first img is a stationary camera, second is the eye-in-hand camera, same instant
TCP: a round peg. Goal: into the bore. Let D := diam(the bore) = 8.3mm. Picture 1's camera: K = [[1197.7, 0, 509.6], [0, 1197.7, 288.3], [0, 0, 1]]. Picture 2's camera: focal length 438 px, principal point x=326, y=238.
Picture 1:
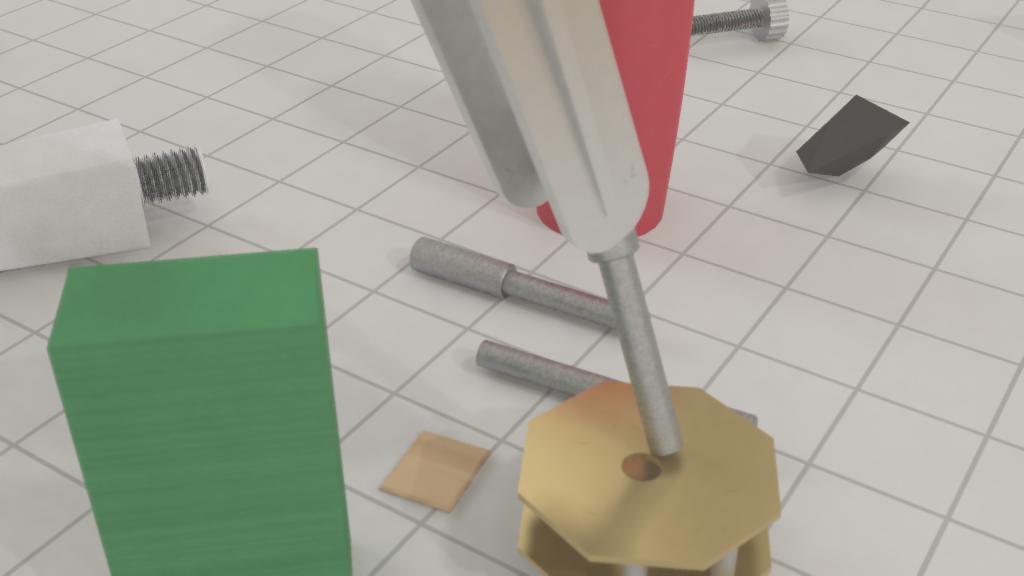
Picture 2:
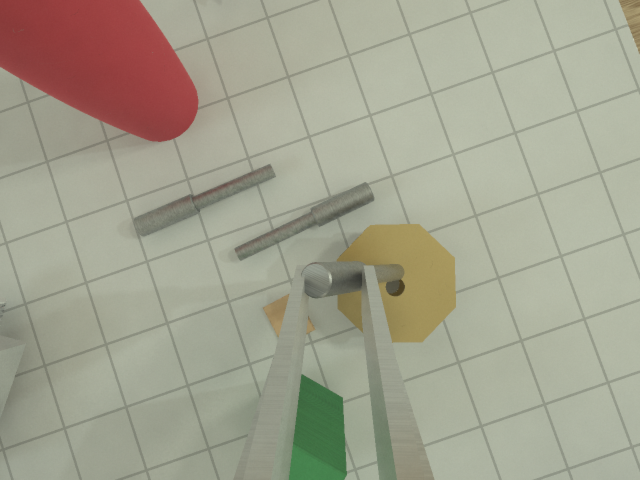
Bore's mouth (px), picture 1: x=641, y=466
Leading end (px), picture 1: x=666, y=447
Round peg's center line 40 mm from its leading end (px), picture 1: x=616, y=262
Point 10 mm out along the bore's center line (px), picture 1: x=644, y=429
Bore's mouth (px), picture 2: x=395, y=286
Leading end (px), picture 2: x=396, y=272
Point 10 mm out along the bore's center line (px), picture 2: x=398, y=288
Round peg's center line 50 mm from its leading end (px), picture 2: x=347, y=277
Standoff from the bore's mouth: 2 mm
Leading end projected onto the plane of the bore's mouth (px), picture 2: x=395, y=272
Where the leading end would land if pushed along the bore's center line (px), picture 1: x=666, y=454

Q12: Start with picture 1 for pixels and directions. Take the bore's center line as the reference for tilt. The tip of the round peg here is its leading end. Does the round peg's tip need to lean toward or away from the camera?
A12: It needs to lean away from the camera.

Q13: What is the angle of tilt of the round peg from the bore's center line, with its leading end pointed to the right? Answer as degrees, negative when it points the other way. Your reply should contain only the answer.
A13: 19

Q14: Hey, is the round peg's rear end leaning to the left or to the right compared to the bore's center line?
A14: Left

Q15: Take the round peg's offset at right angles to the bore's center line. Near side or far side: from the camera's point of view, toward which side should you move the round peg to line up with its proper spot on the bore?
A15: Near side

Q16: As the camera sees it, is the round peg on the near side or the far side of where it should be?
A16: the far side
